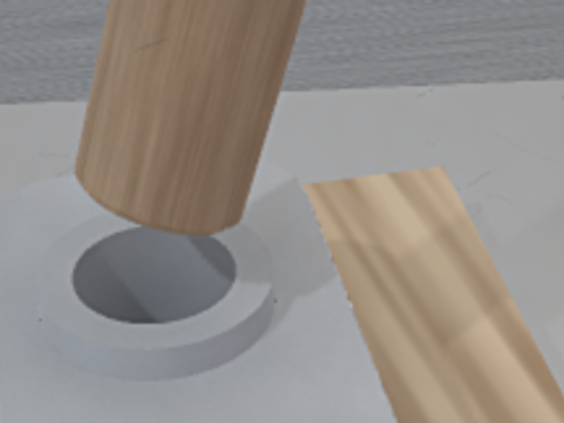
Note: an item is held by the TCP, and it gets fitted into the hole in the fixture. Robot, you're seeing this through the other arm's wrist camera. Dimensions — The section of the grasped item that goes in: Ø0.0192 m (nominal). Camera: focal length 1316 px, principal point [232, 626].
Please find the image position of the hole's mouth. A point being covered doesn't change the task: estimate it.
[154, 272]
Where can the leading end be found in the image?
[157, 199]
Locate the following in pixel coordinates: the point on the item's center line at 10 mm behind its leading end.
[179, 110]
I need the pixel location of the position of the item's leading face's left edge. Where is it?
[81, 181]
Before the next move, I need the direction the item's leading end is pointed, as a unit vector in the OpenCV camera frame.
[-0.27, 0.75, 0.60]
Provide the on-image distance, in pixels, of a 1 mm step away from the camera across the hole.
4.9
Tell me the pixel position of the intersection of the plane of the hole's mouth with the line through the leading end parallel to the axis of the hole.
[165, 297]
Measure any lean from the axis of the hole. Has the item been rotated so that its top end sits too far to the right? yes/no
yes
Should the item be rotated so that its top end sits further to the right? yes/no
no
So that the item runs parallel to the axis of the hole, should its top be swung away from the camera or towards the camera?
Towards
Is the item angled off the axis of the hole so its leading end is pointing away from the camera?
No
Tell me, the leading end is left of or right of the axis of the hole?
Right
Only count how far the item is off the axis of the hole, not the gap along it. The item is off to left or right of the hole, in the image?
Right
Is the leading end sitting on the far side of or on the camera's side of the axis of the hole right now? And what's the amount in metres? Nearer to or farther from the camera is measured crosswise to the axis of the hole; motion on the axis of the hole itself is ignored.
0.0051 m to the camera's side
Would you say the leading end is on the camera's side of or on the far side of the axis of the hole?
Camera's side
